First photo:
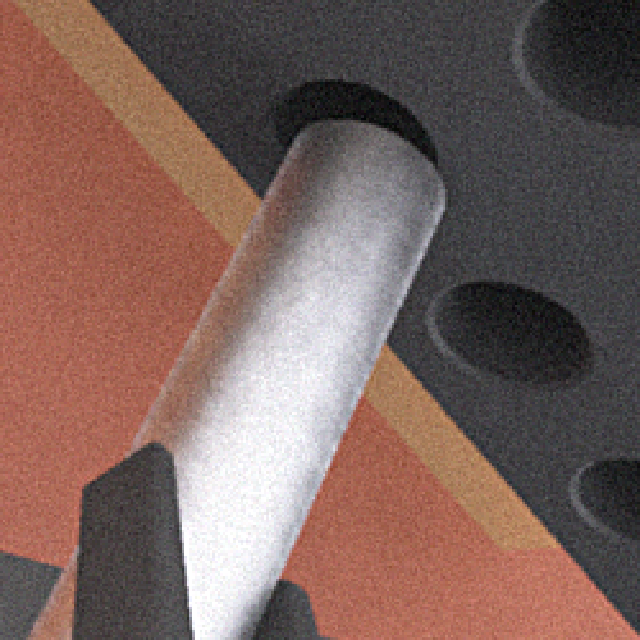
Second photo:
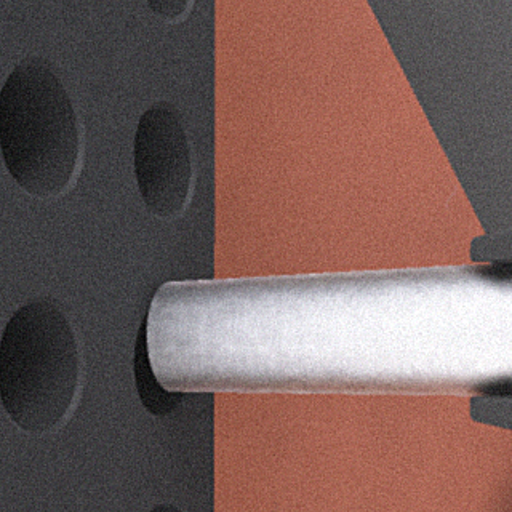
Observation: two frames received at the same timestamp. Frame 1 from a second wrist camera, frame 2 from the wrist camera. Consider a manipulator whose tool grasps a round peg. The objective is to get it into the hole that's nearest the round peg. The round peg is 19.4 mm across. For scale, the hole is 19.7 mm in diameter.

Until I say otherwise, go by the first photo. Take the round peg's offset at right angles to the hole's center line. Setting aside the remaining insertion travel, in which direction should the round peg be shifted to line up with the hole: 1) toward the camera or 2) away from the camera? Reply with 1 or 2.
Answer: 1
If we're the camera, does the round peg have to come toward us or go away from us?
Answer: toward us
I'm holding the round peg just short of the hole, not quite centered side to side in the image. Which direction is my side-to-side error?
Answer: Rightward.
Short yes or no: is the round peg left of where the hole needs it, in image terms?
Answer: No
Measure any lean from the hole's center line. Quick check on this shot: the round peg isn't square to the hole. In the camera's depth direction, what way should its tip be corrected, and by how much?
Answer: Away from the camera, 5°
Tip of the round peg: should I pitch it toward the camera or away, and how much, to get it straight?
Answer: Away, 5°
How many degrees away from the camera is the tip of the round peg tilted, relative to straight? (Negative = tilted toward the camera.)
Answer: -5°
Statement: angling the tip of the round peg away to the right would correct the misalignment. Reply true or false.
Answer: false
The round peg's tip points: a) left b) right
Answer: b
